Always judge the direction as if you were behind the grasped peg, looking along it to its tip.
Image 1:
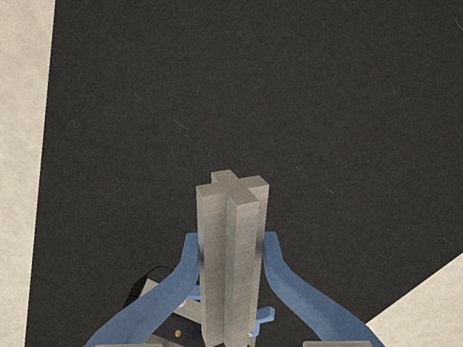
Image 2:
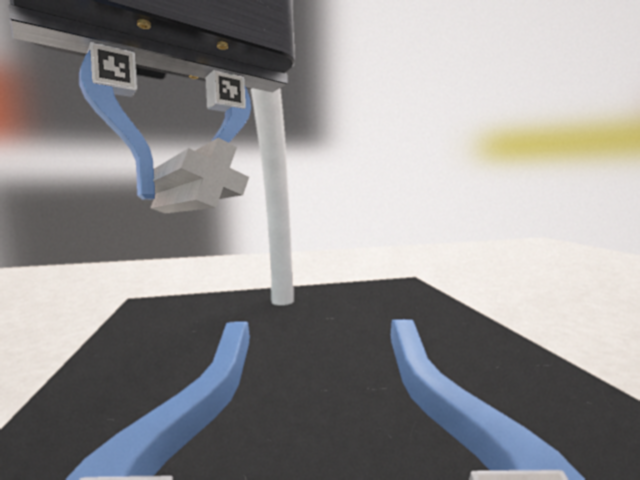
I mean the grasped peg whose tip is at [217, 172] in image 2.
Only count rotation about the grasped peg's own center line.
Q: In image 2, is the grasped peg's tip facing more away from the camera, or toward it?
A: Toward

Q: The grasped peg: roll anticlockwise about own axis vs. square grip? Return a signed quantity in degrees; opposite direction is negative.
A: 22
